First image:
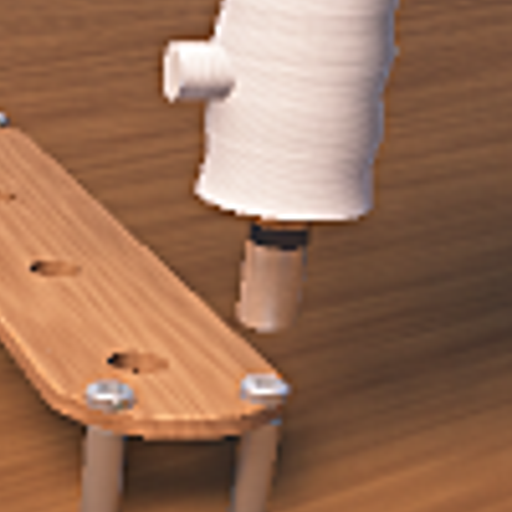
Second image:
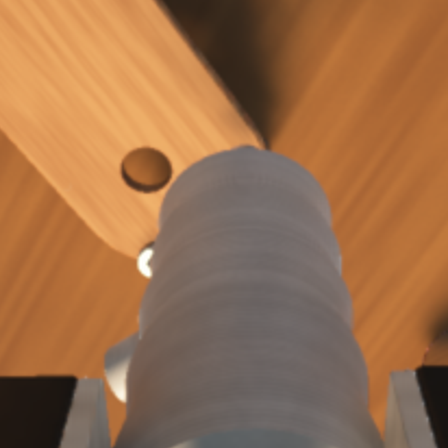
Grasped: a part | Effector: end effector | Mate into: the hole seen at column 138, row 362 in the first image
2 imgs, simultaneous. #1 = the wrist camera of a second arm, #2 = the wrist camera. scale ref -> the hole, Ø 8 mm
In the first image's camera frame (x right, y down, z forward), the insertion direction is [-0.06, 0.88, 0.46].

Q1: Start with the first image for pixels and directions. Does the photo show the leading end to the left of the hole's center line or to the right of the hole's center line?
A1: right
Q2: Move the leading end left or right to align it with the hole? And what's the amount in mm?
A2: 15.6 mm left
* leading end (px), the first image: (267, 321)
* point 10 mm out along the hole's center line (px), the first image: (146, 287)
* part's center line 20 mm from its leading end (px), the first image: (288, 163)
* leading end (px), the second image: (244, 167)
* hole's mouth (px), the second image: (146, 170)
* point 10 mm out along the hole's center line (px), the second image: (137, 203)
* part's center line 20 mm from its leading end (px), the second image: (245, 244)
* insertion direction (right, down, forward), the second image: [-0.04, -0.36, 0.93]
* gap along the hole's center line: 6.9 mm
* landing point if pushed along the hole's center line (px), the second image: (244, 146)
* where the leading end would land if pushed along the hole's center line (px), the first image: (260, 373)
